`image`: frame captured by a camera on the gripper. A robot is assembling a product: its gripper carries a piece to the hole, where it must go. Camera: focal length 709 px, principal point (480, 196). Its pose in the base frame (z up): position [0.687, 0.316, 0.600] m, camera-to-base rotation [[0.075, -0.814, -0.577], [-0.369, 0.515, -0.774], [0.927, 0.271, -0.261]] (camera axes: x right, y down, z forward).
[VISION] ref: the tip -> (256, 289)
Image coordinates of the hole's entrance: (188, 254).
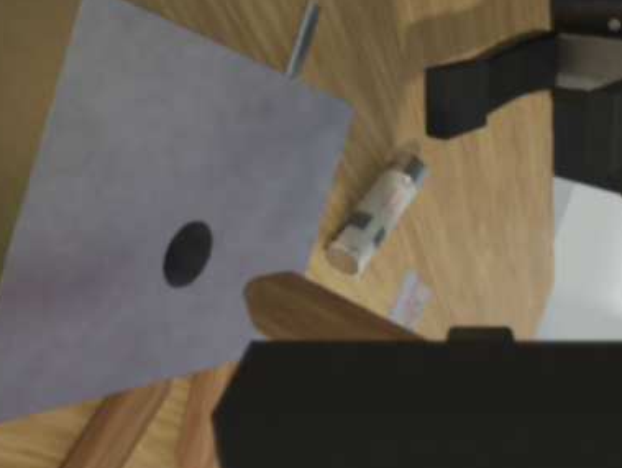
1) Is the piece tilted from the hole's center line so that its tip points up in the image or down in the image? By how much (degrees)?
6 degrees up

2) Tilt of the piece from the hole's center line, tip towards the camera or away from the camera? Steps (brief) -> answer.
If it were straight, the piece would be seen about 61° from end-on
It's seen about 41° from end-on
Its tail end leans 61 - 41 = 20° towards the camera, so its tip points away from the camera
So: away

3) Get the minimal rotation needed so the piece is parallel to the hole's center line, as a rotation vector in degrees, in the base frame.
[18, -11, 0]

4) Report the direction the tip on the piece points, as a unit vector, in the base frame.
[-0.20, -0.30, -0.93]

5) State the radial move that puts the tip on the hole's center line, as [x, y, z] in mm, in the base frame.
[1.8, -1.4, 0.0]

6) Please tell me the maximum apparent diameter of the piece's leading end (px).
30

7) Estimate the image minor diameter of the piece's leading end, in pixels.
22

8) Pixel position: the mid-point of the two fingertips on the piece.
(480, 389)

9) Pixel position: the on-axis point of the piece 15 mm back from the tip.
(300, 314)

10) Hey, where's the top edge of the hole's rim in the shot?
(203, 221)

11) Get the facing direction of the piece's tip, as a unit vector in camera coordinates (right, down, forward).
[-0.77, -0.25, 0.59]

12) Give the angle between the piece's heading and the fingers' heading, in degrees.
50

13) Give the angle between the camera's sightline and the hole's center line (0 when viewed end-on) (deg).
55

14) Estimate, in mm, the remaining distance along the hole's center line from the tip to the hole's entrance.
18.0 mm

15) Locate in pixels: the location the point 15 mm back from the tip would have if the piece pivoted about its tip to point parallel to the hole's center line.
(318, 312)

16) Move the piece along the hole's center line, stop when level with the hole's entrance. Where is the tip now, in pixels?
(185, 264)

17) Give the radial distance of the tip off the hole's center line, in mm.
2.3
